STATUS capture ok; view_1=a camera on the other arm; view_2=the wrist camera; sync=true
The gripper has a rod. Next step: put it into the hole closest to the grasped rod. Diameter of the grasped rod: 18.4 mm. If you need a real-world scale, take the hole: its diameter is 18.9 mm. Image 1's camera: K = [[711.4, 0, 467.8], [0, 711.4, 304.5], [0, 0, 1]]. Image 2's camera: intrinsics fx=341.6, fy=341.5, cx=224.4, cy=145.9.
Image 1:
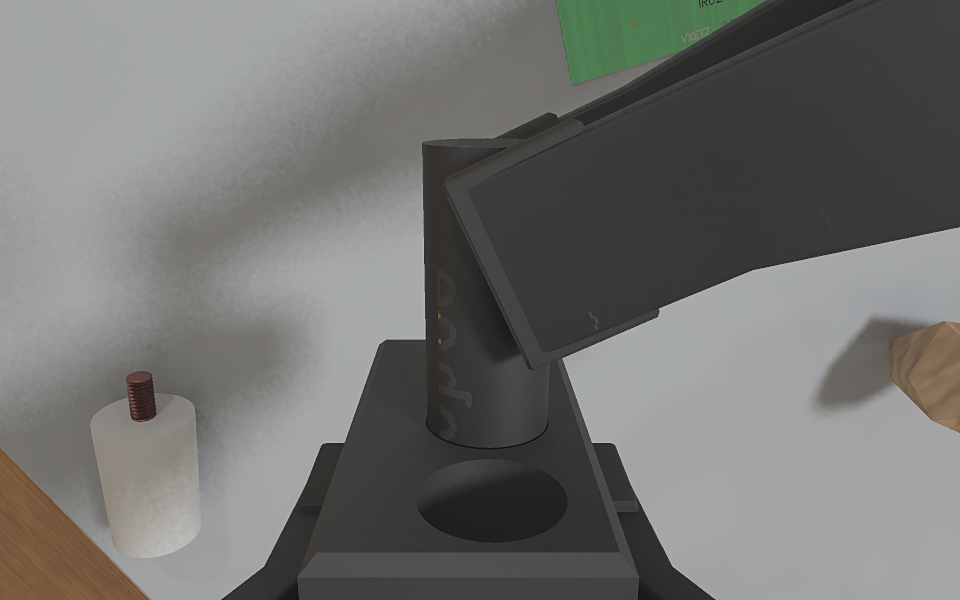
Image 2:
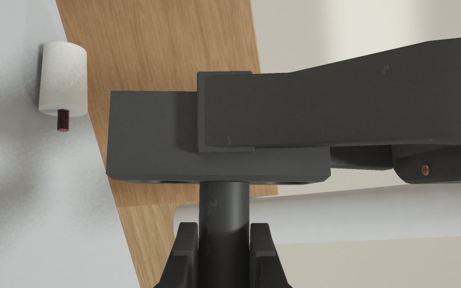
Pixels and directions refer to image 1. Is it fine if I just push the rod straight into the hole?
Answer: Yes. It's lined up and straight, so push it straight in.
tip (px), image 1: (487, 418)
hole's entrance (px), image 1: (487, 419)
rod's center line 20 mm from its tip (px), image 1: (488, 293)
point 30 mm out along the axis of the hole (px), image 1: (488, 226)
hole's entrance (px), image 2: (224, 182)
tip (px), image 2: (224, 182)
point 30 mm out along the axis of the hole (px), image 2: (223, 266)
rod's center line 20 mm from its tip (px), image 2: (223, 238)
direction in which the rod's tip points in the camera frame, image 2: [0.01, -0.99, 0.15]
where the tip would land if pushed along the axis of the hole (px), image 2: (224, 182)
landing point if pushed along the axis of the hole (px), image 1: (487, 419)
